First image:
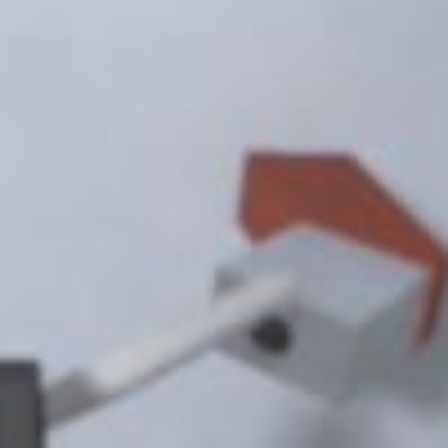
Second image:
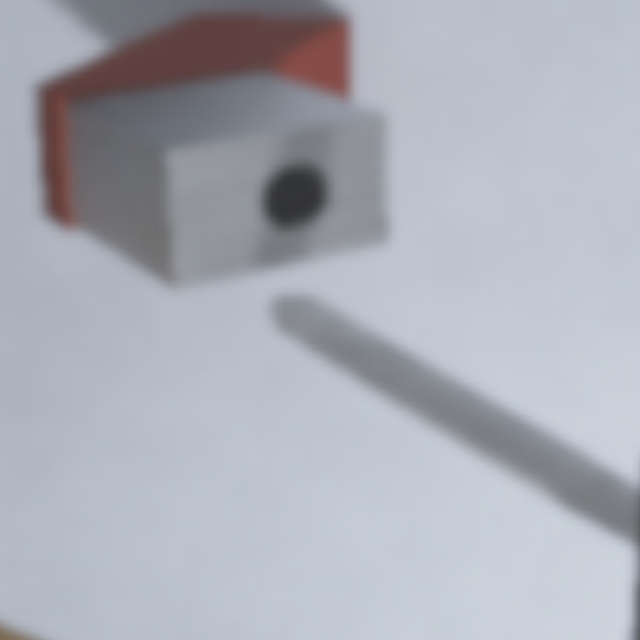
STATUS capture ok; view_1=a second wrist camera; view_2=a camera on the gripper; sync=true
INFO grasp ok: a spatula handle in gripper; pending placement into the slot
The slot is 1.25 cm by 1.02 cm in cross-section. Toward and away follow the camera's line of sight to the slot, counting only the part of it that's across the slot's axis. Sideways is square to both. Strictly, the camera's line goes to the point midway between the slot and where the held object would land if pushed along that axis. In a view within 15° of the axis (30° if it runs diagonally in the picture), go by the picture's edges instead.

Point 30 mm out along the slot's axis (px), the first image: (194, 381)
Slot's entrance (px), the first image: (270, 333)
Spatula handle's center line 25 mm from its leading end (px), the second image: (374, 362)
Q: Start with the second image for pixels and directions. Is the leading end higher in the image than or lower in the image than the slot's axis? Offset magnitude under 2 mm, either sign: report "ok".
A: Lower
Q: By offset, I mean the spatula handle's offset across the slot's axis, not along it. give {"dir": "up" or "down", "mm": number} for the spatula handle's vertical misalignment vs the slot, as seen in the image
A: {"dir": "down", "mm": 16}
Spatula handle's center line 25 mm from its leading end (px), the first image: (228, 316)
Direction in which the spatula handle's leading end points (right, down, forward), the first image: [0.71, -0.19, 0.68]
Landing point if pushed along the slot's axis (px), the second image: (274, 300)
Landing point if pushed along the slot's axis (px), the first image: (298, 278)
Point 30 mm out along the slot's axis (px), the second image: (406, 245)
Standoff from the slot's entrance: 0.003 m
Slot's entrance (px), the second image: (295, 196)
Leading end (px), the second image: (284, 306)
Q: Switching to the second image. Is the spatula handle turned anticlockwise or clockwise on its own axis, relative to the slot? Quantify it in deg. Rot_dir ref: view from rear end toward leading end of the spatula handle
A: Can't tell exactly from this view: probably between 26 degrees clockwise and 3 degrees anticlockwise. I'd look again from closer, or from another side.
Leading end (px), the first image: (291, 283)
